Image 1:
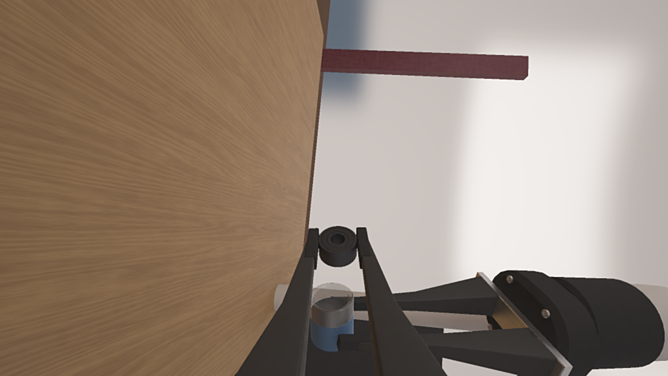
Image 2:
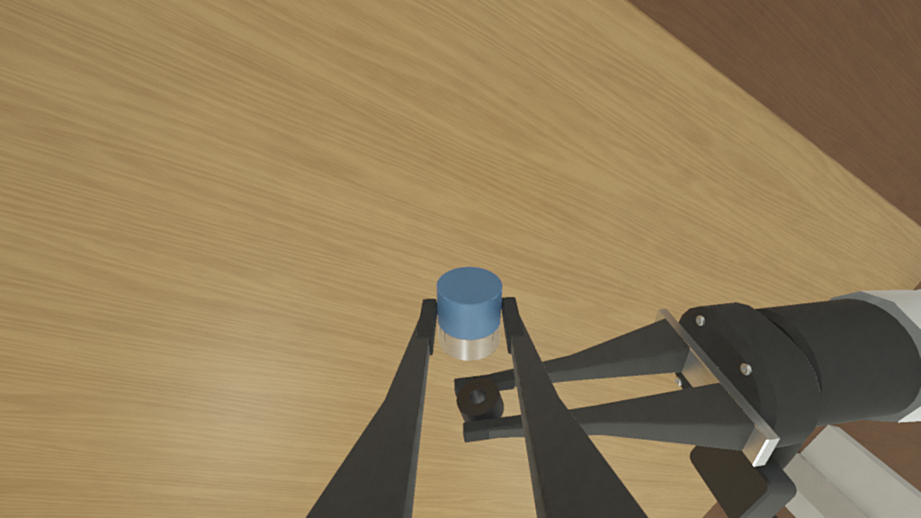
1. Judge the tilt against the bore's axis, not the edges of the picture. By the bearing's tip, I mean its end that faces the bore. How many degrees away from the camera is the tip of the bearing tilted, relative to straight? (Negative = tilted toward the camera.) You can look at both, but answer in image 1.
16°
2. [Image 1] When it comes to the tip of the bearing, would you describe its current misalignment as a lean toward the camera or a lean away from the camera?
Away
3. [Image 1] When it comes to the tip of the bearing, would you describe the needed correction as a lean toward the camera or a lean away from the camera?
Toward
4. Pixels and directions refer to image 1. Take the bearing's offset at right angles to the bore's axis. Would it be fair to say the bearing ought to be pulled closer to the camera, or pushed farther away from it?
pushed
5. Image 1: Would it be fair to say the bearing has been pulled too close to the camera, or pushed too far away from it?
pulled
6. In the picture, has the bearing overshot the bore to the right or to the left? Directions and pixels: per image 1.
It has overshot to the right.
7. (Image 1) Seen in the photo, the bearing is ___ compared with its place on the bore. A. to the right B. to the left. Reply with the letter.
A
